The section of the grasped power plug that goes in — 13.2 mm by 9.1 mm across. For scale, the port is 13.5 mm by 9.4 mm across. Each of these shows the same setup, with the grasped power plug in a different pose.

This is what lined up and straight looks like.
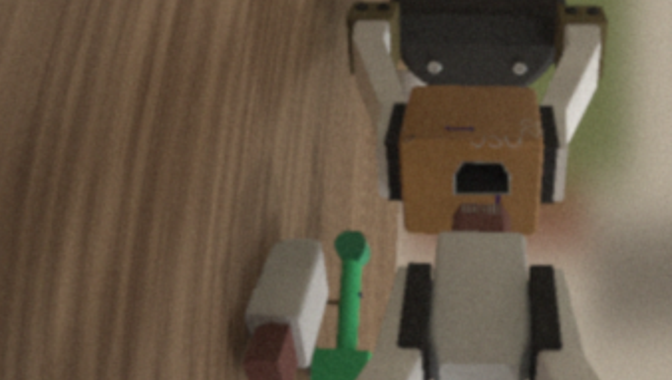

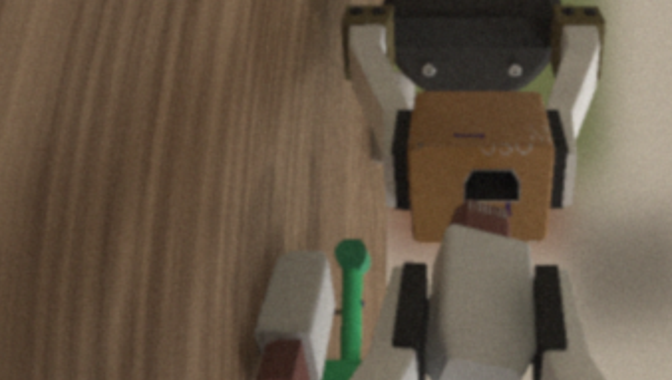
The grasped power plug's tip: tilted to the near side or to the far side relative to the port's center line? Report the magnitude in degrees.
0°
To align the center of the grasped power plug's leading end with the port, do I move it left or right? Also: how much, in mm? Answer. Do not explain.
3 mm right
